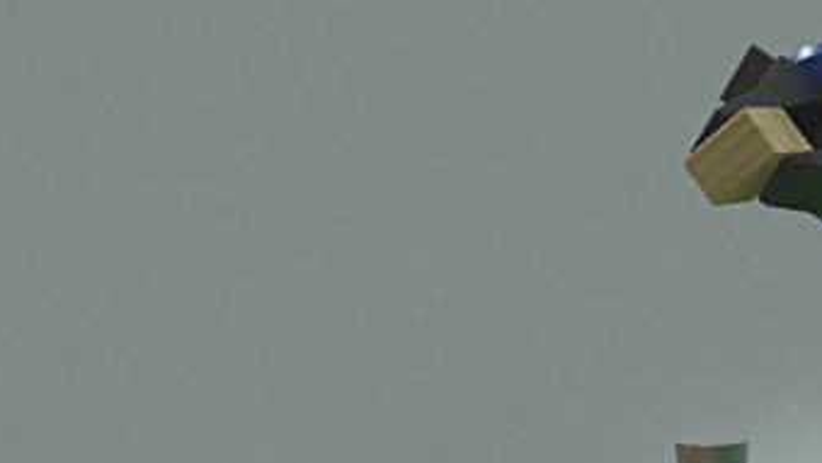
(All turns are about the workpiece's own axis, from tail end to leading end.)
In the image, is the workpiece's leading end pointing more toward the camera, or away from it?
Toward

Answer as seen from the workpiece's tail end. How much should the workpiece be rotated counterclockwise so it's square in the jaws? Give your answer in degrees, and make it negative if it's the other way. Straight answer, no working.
-19
